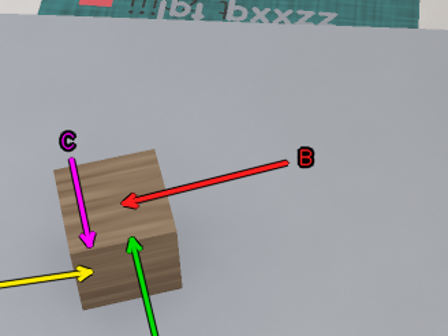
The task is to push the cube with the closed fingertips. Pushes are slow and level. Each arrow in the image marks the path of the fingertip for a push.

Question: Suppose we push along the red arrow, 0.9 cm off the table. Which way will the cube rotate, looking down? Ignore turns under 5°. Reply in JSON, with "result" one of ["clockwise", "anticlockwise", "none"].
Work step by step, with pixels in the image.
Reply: The push goes from (286, 162) to (124, 203).
In the image, it goes mostly left.
The center of mass is at (118, 229). Projected to the push's height, it's at (120, 241).
The push's line passes above the center of mass.
Pushing left, above the center of mass, turns it counterclockwise.
Answer: {"result": "anticlockwise"}
